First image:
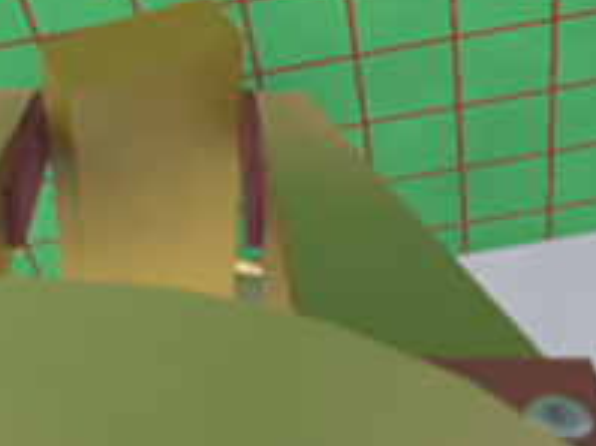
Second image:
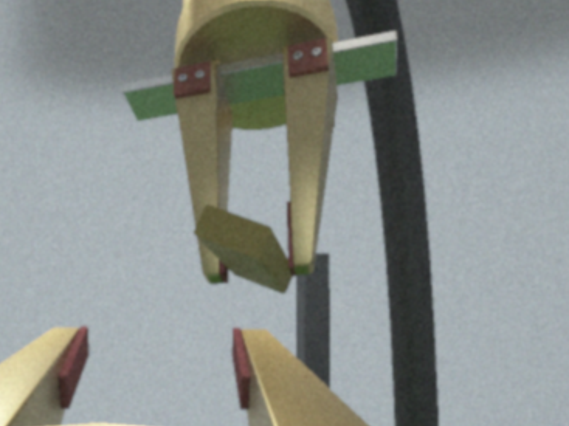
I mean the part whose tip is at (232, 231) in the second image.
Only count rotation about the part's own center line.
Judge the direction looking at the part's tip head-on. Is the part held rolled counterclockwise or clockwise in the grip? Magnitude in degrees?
27 degrees clockwise
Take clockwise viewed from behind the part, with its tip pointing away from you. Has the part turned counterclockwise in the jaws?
yes
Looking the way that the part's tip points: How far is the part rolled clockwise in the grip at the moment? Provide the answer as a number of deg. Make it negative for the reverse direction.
-27
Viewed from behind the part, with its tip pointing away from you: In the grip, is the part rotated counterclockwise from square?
yes
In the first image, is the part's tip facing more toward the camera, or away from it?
away
